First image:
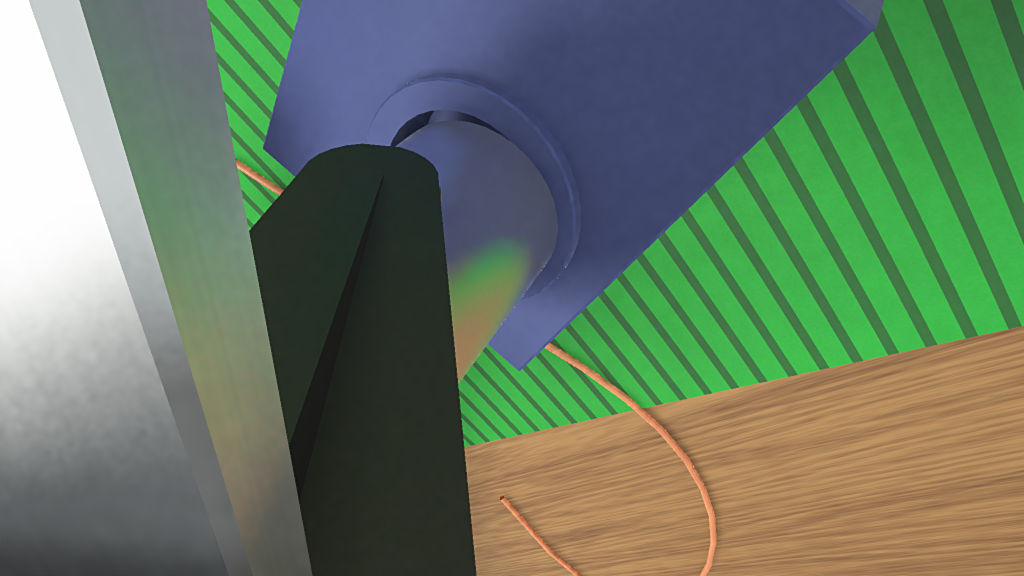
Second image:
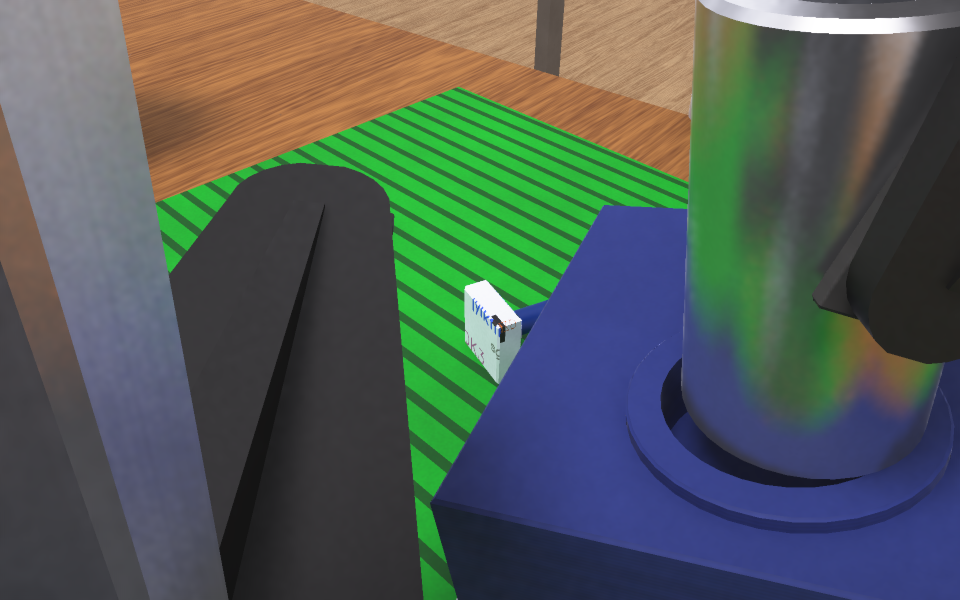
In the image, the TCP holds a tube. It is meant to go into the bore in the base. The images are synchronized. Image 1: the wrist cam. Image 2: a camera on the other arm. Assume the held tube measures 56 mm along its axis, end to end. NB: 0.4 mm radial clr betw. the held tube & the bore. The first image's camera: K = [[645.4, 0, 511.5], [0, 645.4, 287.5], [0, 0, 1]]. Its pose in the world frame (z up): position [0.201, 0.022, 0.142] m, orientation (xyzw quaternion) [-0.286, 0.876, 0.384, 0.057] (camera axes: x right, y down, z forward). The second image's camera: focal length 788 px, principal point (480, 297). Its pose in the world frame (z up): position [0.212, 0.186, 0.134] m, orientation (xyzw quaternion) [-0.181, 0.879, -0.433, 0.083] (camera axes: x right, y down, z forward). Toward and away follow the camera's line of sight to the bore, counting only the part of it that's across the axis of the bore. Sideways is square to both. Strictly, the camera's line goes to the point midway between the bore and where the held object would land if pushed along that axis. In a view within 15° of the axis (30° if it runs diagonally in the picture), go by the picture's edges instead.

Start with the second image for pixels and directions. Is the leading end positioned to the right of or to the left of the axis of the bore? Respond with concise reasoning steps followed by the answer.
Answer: Leading end at (798, 391), bore at (779, 399)
Gap along the axis ≈ 1.0 mm
Pushed straight in, it lands at (798, 397)
Its miss has a component of 19.0 px right
Scale that way ≈ 7.68 px/mm
Offset = 19.0 / 7.68 = 2.5 mm
Answer: right
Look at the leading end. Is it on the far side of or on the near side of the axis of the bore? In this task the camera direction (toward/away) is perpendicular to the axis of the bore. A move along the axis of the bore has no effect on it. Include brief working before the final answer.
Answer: The second image: leading end at (798, 391), bore at (779, 399)
The first image: leading end at (472, 208), bore at (462, 201)
Let g be the gap along the axis, d the offset away from the second image's camera, and s the offset to the right in the second image
s ≈ 2.5 mm
In the second image it looks 1.3 mm out along the axis: 0.75 g + 0.66 d - 0.01 s = 1.3
In the first image it looks -0.5 mm out along the axis: 0.68 g - 0.71 d - 0.21 s = -0.5
Solving: g = 1.0 mm, d = 0.9 mm
Answer: far side
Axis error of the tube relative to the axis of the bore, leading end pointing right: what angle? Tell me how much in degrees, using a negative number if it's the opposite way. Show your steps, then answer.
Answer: Leading end at (798, 391)
50 mm back along its center line: (853, 31)
If it were straight, that would be at (826, 30)
The difference has a component of 26.9 px right
At about 10.55 px/mm, that's 26.9 / 10.55 = 2.5 mm
Its tail end leans asin(2.5 / 50) = 3° that way, so its leading end points left
Answer: -3
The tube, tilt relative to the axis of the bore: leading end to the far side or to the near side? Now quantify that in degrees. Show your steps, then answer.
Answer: Leading end at (798, 391)
50 mm back along its center line: (853, 31)
If it were straight, that would be at (826, 30)
The difference has a component of 1.8 px to the near side
At about 2.97 px/mm, that's 1.8 / 2.97 = 0.6 mm
Its tail end leans asin(0.6 / 50) = 1° that way, so its leading end points to the far side
Answer: far side, 1°
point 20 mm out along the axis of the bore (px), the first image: (394, 257)
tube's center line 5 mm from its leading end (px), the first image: (458, 223)
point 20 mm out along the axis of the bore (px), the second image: (786, 280)
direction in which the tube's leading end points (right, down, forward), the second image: [0.12, 0.81, 0.57]
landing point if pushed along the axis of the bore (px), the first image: (475, 206)
